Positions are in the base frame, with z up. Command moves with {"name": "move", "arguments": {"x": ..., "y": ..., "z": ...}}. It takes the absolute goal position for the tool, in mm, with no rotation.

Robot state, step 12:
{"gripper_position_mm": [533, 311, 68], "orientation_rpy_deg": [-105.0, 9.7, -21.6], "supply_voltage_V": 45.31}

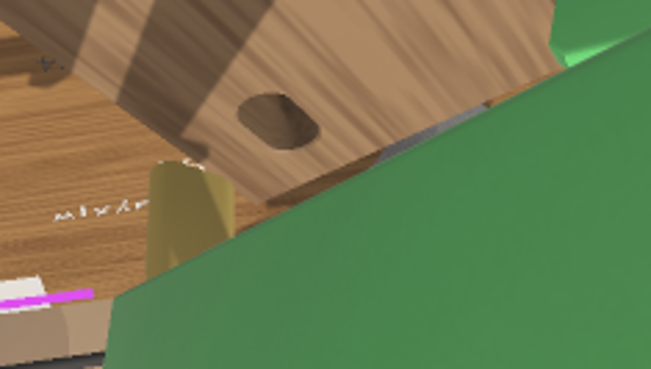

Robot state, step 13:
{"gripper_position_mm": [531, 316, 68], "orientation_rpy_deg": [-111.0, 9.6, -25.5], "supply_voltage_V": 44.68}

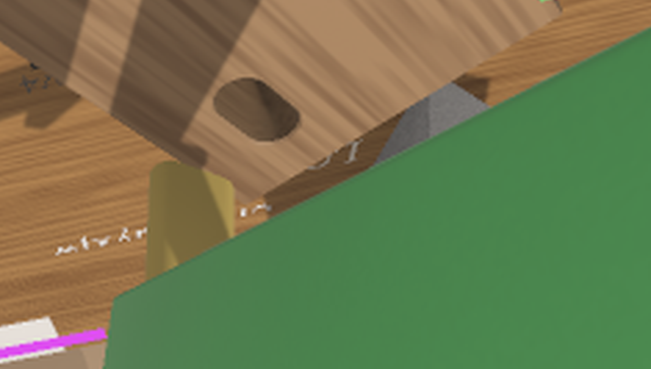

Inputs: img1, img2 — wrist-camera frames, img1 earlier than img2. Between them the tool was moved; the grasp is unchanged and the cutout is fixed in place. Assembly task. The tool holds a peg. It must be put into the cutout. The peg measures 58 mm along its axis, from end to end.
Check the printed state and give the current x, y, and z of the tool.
[531, 316, 68]
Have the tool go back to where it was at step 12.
{"name": "move", "arguments": {"x": 533, "y": 311, "z": 68}}
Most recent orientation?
[-111.0, 9.6, -25.5]
